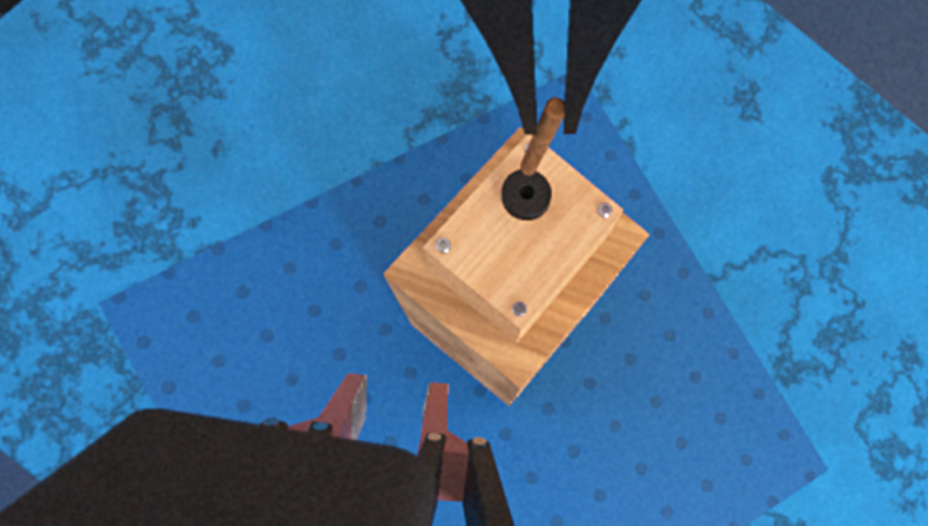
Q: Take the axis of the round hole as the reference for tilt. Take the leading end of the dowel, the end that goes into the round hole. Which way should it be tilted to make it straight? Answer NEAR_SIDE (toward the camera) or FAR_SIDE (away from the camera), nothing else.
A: NEAR_SIDE
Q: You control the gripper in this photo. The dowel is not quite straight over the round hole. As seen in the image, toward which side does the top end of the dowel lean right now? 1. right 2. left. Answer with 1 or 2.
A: 1
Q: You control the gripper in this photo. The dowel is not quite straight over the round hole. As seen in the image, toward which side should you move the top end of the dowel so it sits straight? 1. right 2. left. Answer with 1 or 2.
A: 2
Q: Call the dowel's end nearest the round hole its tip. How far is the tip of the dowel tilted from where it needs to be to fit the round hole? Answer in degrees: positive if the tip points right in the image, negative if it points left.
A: -6°
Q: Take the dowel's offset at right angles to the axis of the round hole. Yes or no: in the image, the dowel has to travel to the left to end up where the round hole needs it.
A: No
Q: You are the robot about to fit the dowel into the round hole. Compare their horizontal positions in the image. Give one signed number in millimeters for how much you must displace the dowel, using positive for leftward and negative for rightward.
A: -1 mm
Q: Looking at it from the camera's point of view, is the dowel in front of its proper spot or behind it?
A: front
